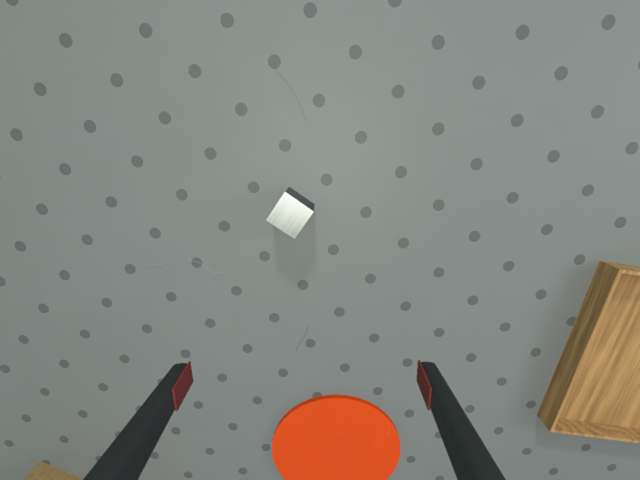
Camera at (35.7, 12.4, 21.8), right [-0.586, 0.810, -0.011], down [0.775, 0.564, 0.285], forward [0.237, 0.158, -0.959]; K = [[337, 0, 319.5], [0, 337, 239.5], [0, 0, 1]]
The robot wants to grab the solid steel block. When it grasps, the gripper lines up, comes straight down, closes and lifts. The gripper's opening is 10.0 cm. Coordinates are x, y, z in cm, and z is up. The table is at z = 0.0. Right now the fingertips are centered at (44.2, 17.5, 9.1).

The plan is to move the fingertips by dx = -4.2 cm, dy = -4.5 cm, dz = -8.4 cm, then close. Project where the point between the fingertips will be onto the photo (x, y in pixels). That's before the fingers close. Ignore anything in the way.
(291, 202)

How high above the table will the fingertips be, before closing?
0.7 cm

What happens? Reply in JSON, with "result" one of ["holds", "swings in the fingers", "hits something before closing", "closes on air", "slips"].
{"result": "holds"}

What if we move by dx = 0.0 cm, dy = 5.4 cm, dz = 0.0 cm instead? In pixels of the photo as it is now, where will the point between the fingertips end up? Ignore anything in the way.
(397, 428)

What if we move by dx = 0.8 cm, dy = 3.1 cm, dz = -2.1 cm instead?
(346, 384)

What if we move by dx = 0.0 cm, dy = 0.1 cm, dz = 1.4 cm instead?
(303, 394)

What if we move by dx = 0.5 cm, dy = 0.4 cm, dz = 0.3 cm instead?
(304, 387)
